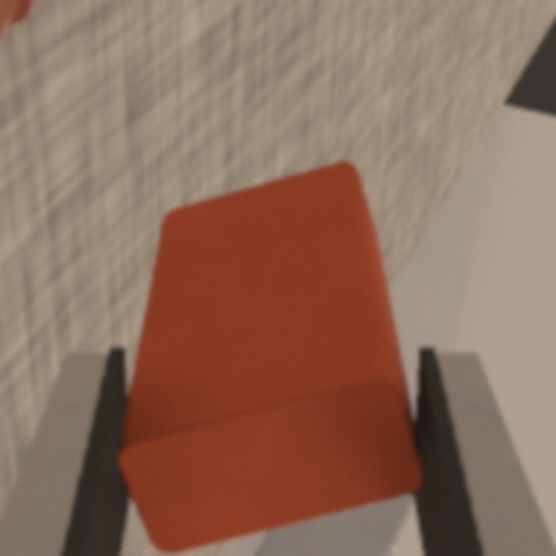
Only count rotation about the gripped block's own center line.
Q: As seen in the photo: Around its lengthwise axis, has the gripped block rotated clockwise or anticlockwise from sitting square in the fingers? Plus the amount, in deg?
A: anticlockwise, 17 degrees
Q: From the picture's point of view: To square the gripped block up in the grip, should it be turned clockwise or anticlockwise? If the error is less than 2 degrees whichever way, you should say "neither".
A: clockwise
